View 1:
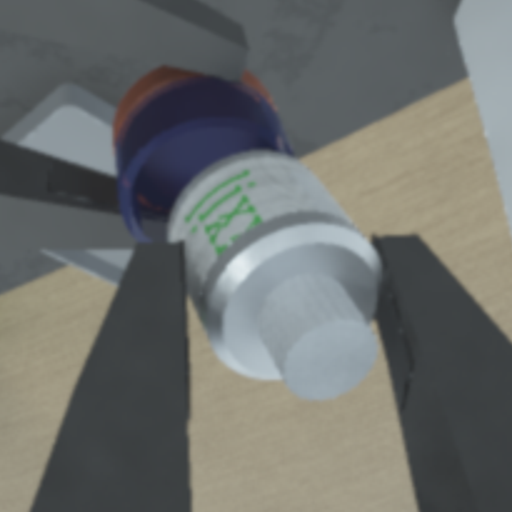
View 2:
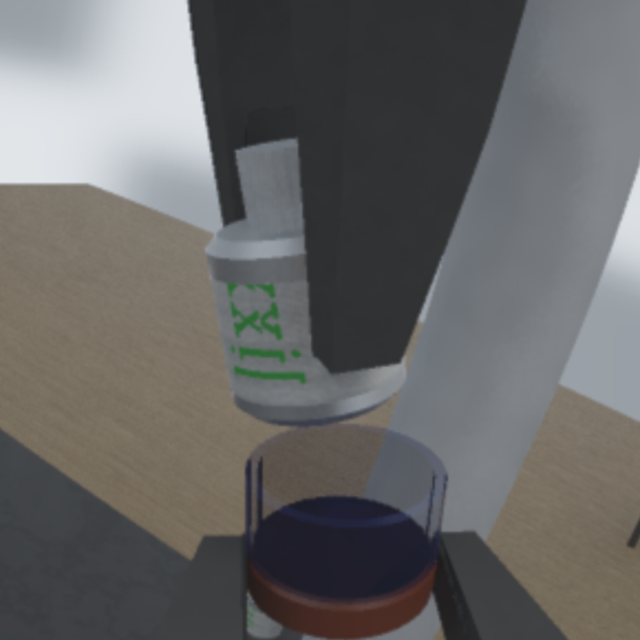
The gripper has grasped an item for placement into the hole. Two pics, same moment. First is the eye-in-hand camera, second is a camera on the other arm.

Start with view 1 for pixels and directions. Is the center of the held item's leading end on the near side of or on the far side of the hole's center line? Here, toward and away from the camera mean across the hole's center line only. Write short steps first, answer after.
View 1: leading end at (245, 220), hole at (211, 195)
View 2: leading end at (320, 394), hole at (346, 470)
Let g be the gap along the axis, d the offset away from view 1's camera, and s the offset to the right in view 1
s ≈ 4.7 mm
In view 1 it looks 5.6 mm out along the axis: 0.6 g + 0.8 d - 0.02 s = 5.6
In view 2 it looks 12.0 mm out along the axis: 0.86 g + 0.33 d + 0.39 s = 12.0
Solving: g = 12.8 mm, d = -2.5 mm
=> Near side
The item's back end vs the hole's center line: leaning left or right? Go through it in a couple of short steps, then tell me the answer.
Leading end at (245, 220)
30 mm back along its center line: (305, 318)
If it were straight, that would be at (281, 341)
The difference has a component of 29.1 px right
At about 6.8 px/mm, that's 29.1 / 6.8 = 4.3 mm
Its back end leans asin(4.3 / 30) = 8° that way, so its leading end points left
=> Right
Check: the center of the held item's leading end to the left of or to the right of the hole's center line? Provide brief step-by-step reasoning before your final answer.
Leading end at (245, 220), hole at (211, 195)
Gap along the axis ≈ 12.7 mm
Pushed straight in, it lands at (233, 178)
Its miss has a component of 25.6 px right
Scale that way ≈ 5.44 px/mm
Offset = 25.6 / 5.44 = 4.7 mm
=> Right
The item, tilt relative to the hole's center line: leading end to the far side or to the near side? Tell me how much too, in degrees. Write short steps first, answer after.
Leading end at (245, 220)
30 mm back along its center line: (305, 318)
If it were straight, that would be at (281, 341)
The difference has a component of 13.4 px to the near side
At about 4.65 px/mm, that's 13.4 / 4.65 = 2.9 mm
Its back end leans asin(2.9 / 30) = 6° that way, so its leading end points to the far side
=> Far side, 6°
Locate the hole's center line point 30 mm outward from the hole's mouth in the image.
(239, 304)
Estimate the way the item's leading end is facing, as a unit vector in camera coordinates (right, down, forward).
[-0.23, -0.34, 0.91]
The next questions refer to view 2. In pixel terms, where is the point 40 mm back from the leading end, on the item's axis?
(282, 148)
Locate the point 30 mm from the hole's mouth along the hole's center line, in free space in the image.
(355, 299)
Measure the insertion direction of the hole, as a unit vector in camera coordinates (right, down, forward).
[0.01, 0.91, 0.41]
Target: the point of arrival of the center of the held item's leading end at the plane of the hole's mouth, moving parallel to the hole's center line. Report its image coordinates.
(317, 462)
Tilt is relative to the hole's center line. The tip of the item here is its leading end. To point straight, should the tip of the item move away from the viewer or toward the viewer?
away
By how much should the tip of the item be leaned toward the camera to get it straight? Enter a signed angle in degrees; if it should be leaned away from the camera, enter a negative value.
-3°
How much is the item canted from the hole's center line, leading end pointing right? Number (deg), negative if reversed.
9
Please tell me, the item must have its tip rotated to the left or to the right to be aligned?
To the left.
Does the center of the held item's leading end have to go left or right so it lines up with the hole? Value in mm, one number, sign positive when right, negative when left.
4.9
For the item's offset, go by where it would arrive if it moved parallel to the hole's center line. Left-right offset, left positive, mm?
4.9 mm
